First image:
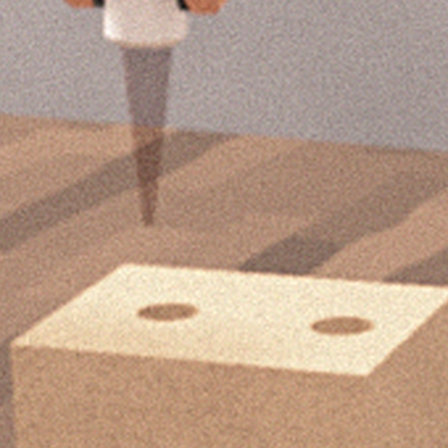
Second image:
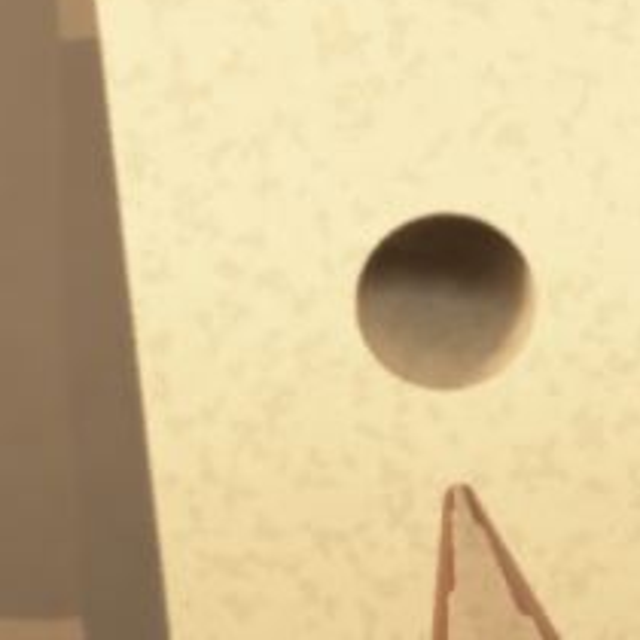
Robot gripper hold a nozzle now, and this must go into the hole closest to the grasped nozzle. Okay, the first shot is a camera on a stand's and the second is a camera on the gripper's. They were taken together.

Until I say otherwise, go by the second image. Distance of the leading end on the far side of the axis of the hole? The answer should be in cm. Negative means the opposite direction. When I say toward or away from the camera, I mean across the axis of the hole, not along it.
0.5
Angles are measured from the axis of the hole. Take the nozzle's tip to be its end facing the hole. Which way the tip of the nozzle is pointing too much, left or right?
It points too much to the left.
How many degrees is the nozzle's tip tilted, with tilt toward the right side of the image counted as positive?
-2°
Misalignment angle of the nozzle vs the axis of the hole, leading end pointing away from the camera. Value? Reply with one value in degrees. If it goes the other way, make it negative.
0
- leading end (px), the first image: (148, 224)
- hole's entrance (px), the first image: (168, 311)
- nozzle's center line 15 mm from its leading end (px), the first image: (147, 119)
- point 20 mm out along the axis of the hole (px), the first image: (162, 174)
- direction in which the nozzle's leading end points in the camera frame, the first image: [0.02, 0.96, 0.27]
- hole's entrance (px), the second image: (445, 301)
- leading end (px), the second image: (459, 498)
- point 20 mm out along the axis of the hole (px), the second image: (467, 444)
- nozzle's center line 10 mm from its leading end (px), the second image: (481, 596)
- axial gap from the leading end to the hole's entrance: 1.4 cm
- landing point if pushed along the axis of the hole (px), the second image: (445, 392)
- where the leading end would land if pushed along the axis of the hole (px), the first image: (152, 320)
